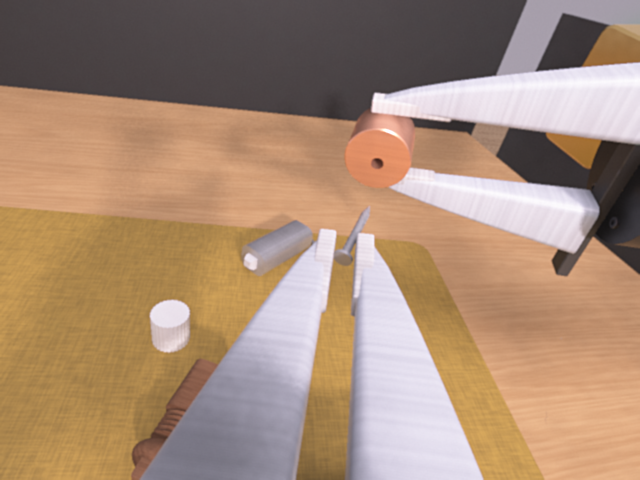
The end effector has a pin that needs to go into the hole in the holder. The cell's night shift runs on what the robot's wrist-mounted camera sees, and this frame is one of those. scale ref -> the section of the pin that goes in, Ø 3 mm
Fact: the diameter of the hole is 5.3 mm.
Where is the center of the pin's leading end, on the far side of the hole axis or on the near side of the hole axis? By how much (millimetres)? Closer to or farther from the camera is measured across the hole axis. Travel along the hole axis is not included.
Far side, 0.9 mm
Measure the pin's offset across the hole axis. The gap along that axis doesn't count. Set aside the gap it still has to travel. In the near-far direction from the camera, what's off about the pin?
It's too far from the camera.
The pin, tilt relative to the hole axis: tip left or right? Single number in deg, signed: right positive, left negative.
+9
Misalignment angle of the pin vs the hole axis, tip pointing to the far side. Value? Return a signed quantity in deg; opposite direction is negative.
-9
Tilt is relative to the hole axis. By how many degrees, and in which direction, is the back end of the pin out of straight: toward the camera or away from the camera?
9°, away from the camera
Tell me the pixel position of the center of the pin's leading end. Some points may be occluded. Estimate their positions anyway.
(369, 206)
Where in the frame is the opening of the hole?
(377, 163)
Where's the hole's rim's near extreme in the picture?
(378, 158)
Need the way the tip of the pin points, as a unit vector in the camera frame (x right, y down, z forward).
[0.41, -0.69, 0.60]
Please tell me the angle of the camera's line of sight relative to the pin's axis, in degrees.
46°
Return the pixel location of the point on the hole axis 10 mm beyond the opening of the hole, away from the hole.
(373, 176)
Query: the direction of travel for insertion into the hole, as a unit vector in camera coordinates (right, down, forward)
[0.24, -0.64, 0.73]
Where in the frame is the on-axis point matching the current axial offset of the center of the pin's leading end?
(366, 203)
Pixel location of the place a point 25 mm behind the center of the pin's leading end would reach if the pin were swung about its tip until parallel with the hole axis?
(357, 252)
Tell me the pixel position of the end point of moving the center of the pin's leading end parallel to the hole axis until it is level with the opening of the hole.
(380, 166)
